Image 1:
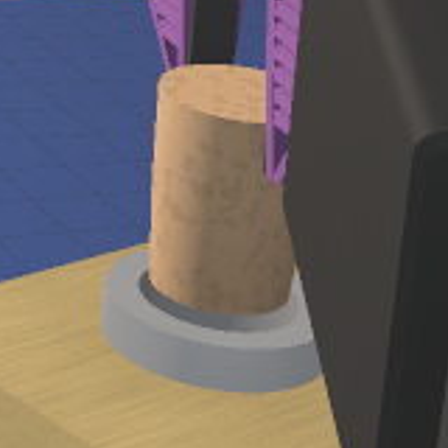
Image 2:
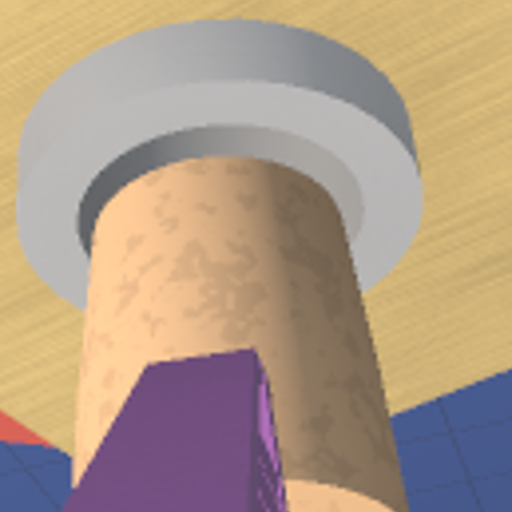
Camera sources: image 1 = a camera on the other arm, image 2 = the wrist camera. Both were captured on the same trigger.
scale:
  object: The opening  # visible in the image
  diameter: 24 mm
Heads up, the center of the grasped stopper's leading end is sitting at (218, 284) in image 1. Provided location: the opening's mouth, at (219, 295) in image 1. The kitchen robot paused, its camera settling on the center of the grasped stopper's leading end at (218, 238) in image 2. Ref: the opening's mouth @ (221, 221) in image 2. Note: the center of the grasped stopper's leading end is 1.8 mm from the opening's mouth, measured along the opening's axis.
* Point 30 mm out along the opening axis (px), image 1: (244, 102)
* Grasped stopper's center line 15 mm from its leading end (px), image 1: (230, 188)
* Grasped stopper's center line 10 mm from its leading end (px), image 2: (226, 338)
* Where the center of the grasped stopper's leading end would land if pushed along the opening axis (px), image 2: (217, 222)
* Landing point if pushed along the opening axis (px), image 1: (217, 295)
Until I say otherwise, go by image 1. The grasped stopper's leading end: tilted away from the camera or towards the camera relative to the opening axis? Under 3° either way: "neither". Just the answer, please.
neither
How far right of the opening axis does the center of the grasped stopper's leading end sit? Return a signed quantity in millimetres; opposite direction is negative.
-0.3
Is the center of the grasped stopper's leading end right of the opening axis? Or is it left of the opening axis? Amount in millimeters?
Left, 0.3 mm
